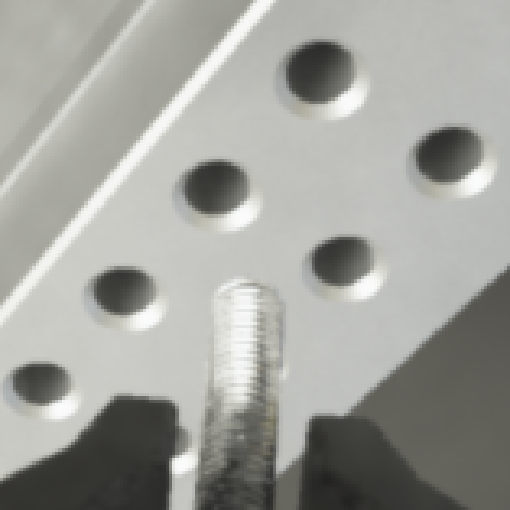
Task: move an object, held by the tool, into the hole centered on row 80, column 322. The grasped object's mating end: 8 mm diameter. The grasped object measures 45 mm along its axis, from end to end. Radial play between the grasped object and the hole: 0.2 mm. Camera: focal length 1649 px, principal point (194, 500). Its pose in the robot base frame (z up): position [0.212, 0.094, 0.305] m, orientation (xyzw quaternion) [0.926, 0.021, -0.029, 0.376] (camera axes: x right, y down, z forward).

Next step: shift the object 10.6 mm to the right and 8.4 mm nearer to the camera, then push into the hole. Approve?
No. Swing the object's rear end 5.3 degrees to the right, pivoting on its leading end. Then make that move, and guide it straight in.
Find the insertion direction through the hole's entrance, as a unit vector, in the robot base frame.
[-0.09, 0.07, -0.99]
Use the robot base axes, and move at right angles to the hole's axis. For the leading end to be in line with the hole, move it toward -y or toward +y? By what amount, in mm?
+y, 9.8 mm
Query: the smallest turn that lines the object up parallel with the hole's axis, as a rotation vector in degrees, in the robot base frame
[1, 5, 0]
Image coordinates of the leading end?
(248, 304)
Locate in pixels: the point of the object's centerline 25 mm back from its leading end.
(236, 470)
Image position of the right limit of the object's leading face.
(284, 303)
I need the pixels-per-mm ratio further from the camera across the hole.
7.4
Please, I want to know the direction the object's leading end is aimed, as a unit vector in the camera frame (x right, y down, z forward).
[0.07, -0.73, 0.68]
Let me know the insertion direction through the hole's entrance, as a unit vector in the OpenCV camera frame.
[-0.02, -0.74, 0.67]
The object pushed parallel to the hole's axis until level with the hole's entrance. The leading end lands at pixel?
(238, 150)
